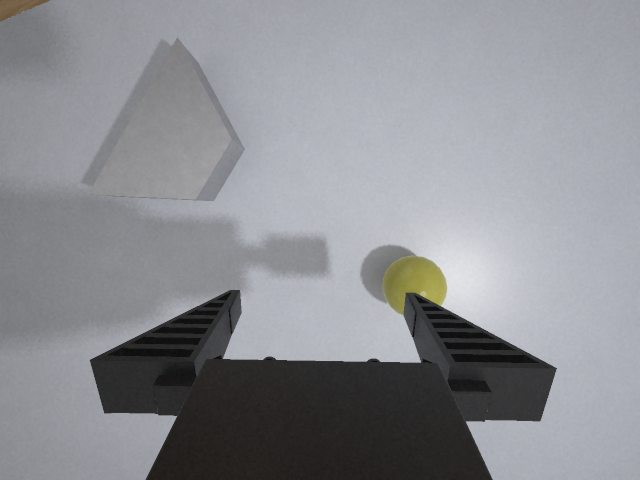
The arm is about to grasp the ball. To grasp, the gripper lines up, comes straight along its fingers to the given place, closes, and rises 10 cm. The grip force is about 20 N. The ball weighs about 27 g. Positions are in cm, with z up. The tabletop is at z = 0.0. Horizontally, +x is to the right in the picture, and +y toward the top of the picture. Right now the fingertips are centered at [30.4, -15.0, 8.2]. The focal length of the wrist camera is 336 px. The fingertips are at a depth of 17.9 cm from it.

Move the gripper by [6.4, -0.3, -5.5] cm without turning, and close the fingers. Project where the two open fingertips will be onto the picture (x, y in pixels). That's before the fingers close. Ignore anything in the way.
[352, 284] and [477, 286]

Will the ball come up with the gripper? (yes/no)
yes

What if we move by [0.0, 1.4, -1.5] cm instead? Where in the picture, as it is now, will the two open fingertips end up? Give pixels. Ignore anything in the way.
[246, 270] and [398, 272]

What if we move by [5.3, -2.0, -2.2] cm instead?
[339, 324] and [484, 326]

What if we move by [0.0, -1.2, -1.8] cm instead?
[248, 313] and [396, 315]

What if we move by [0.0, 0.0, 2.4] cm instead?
[227, 315] and [417, 318]

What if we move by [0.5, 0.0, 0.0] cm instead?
[250, 301] and [413, 303]

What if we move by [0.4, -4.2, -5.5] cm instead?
[266, 338] and [390, 340]

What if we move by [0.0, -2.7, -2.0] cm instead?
[249, 336] and [395, 339]

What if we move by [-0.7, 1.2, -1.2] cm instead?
[233, 274] and [387, 277]
